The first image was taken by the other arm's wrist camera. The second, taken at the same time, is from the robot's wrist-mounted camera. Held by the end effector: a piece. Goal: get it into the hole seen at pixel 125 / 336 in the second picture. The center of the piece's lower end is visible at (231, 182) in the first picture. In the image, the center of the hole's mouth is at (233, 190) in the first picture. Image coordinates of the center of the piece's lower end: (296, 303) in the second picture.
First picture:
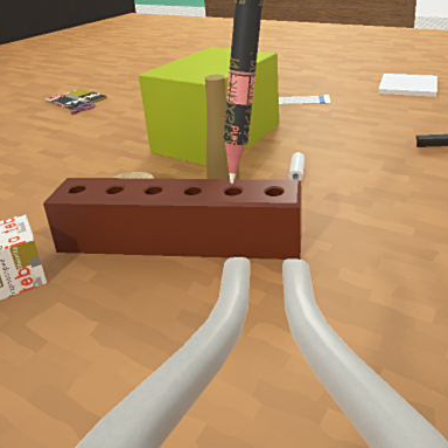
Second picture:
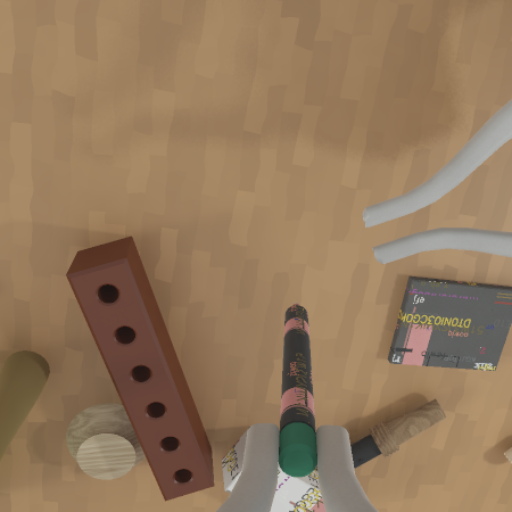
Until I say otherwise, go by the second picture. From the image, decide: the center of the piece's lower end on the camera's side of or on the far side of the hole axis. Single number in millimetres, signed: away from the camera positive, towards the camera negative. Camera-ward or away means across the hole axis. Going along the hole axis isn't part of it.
-32.3

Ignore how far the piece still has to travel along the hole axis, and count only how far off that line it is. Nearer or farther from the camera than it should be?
nearer

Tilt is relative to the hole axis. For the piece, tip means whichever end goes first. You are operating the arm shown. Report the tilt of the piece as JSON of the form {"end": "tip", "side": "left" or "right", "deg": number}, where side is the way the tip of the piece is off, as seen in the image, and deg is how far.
{"end": "tip", "side": "right", "deg": 10}

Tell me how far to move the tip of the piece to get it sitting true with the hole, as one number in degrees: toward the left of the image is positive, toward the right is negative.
10°

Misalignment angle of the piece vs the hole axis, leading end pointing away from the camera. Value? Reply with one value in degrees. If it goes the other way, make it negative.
6

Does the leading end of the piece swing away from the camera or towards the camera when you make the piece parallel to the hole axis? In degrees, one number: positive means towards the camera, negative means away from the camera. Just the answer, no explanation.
6
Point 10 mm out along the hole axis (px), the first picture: (231, 173)
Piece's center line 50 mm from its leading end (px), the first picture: (246, 32)
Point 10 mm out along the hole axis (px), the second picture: (123, 346)
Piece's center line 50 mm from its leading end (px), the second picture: (296, 355)
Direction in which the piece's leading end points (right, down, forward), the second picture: [0.02, -0.30, 0.95]
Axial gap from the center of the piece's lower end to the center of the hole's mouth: 48.0 mm
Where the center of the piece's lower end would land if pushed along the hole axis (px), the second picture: (278, 260)
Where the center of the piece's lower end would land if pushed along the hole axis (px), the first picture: (240, 292)
